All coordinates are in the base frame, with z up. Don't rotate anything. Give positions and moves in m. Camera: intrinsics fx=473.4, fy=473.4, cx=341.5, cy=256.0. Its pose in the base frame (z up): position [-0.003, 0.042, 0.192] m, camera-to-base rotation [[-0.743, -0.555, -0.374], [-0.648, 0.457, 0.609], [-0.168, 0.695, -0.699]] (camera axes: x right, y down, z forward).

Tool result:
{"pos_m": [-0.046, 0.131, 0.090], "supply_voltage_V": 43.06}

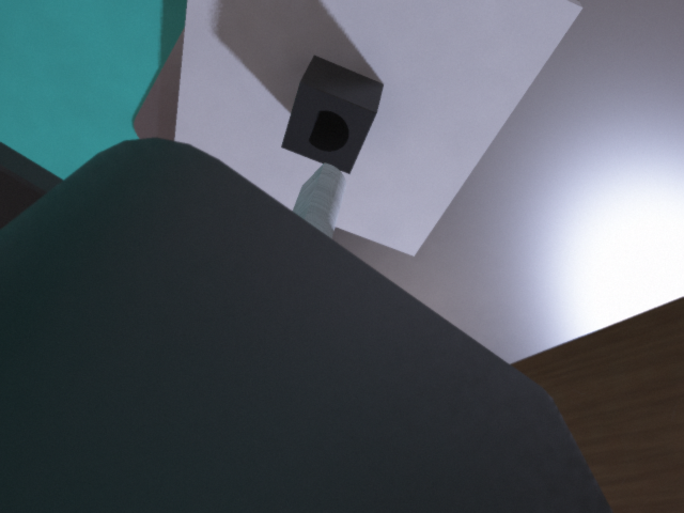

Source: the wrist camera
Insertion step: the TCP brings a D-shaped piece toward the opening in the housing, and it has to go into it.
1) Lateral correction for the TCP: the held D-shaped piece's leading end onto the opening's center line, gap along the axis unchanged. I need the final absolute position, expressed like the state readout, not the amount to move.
[-0.042, 0.135, 0.090]

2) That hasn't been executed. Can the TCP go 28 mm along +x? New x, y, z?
[-0.018, 0.131, 0.090]

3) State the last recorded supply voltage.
43.06 V
